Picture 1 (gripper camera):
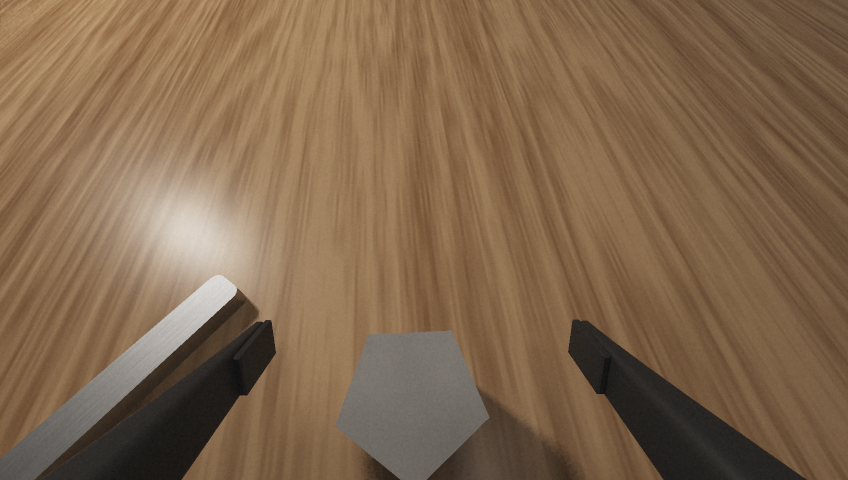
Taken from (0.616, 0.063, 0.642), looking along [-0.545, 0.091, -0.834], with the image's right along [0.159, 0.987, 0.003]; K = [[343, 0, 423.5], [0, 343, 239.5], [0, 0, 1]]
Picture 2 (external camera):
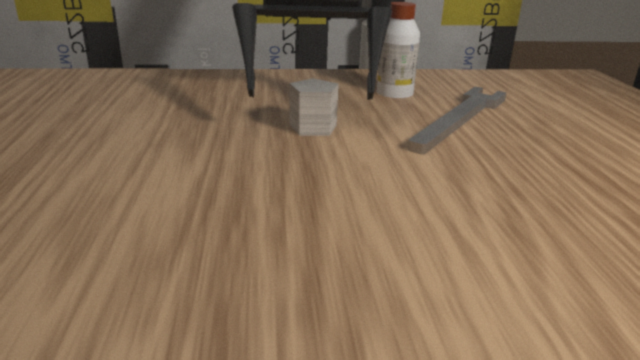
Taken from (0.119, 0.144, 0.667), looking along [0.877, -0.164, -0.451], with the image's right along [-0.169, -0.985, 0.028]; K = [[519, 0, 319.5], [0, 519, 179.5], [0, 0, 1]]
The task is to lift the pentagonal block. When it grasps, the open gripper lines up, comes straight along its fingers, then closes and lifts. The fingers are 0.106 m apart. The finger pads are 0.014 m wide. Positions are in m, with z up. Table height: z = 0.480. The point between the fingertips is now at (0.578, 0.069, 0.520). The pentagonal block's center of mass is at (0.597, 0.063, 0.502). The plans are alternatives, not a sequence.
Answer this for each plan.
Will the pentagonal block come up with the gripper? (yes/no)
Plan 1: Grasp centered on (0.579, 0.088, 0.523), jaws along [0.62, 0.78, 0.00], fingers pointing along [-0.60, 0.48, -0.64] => no
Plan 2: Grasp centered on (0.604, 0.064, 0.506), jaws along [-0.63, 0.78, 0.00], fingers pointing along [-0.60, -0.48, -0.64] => yes
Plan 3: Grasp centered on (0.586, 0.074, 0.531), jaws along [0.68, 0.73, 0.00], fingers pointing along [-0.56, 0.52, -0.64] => no
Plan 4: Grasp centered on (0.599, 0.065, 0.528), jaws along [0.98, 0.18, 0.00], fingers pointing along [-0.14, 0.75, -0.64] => no
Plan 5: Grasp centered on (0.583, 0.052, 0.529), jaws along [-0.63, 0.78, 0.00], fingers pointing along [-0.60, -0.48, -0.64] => no
